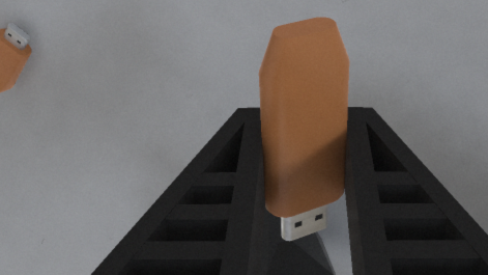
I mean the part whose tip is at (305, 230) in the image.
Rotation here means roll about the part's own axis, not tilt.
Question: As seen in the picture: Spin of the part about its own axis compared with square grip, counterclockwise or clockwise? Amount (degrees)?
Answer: counterclockwise, 25.9°
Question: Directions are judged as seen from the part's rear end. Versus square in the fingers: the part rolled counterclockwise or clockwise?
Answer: counterclockwise
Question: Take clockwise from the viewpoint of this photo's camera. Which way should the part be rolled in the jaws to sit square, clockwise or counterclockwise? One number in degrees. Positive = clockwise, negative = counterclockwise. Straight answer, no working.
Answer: 25.9
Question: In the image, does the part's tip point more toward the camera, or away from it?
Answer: away
